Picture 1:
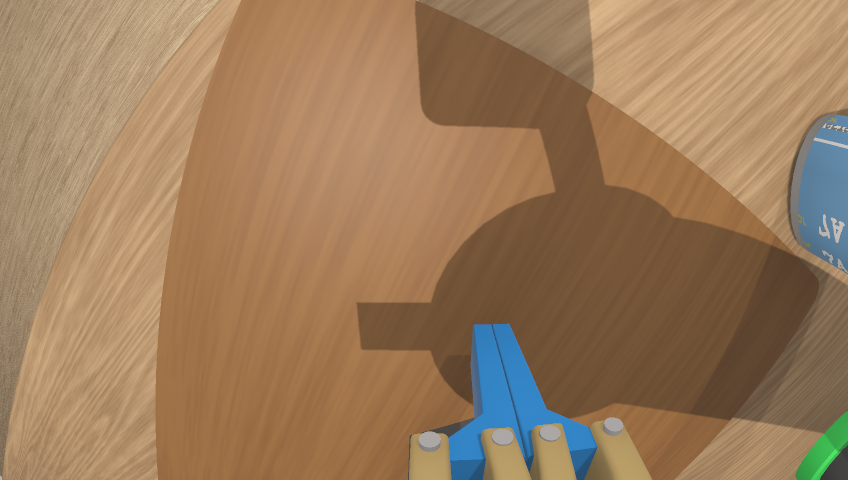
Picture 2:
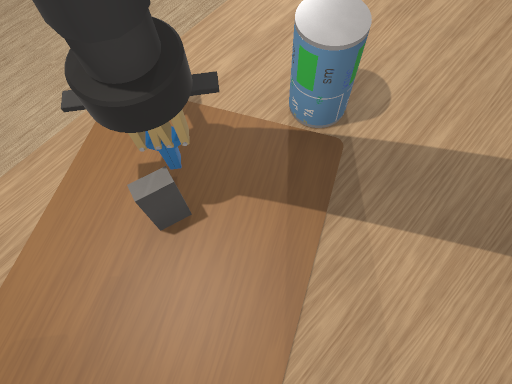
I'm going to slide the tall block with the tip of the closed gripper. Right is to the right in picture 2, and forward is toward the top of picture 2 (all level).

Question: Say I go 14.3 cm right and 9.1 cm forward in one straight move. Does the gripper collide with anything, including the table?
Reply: Yes
